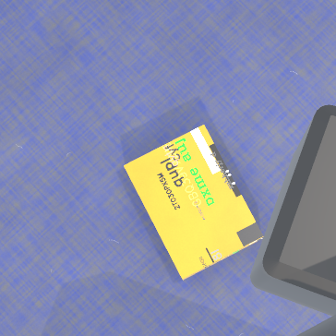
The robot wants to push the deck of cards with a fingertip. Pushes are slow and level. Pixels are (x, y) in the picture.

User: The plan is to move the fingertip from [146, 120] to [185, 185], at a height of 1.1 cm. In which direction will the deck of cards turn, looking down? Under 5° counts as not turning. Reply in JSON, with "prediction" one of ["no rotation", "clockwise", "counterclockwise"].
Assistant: {"prediction": "no rotation"}

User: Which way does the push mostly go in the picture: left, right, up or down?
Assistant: down
